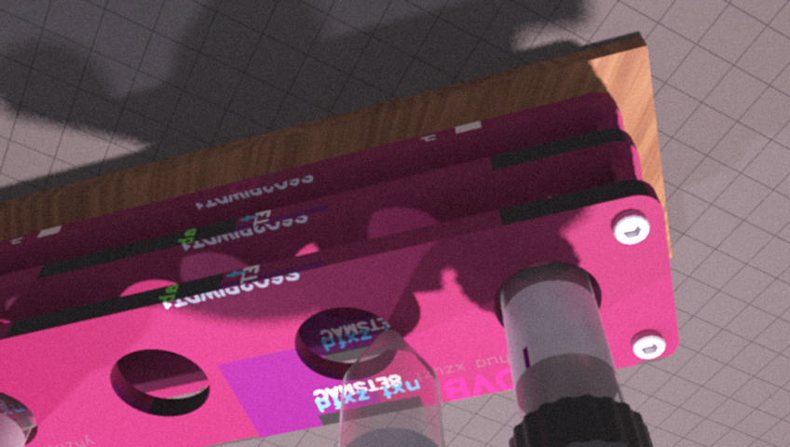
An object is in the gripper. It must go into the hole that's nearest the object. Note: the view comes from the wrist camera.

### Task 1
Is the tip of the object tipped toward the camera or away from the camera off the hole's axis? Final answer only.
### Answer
Away
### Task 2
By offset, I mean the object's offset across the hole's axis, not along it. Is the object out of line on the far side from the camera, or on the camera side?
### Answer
On the camera side, 2 mm.
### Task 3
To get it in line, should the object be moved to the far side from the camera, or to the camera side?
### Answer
To the far side from the camera, 2 mm.
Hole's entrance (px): (346, 345)
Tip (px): (389, 339)
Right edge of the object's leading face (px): (400, 339)
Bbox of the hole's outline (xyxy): [294, 307, 397, 380]
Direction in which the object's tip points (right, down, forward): [-0.01, -0.45, 0.89]
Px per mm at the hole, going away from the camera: 3.9
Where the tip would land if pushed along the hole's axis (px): (389, 337)
